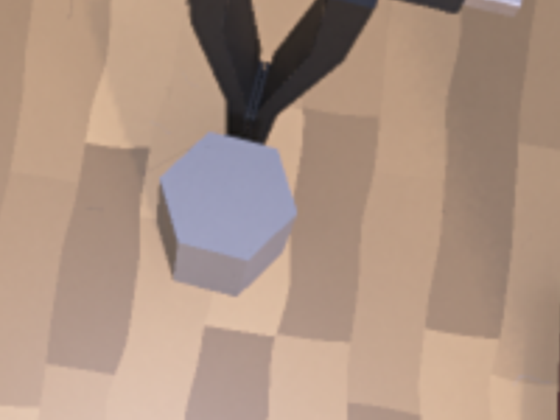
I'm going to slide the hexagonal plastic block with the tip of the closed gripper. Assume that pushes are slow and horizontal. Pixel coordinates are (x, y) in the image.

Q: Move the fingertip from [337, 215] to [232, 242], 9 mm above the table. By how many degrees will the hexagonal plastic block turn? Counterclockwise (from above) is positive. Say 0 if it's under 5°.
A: -31
